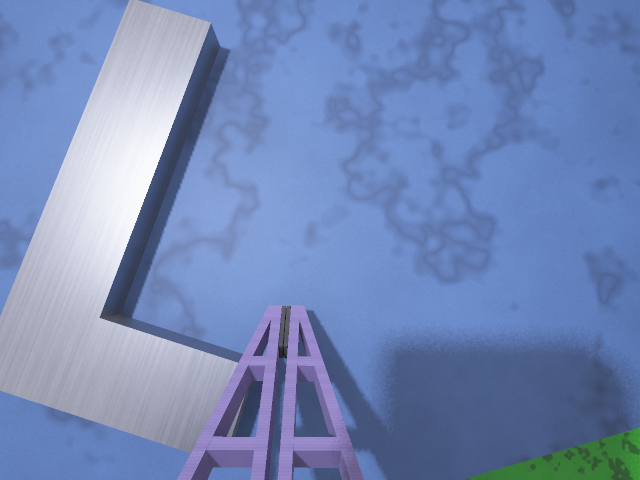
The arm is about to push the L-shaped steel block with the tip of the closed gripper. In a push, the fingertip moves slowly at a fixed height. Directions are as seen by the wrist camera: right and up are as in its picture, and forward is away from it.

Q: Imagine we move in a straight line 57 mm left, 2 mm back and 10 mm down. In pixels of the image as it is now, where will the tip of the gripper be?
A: (97, 345)

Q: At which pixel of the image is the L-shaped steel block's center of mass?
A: (125, 245)

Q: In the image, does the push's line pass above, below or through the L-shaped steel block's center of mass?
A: Below it

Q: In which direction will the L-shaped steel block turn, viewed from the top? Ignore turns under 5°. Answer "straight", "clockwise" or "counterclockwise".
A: clockwise
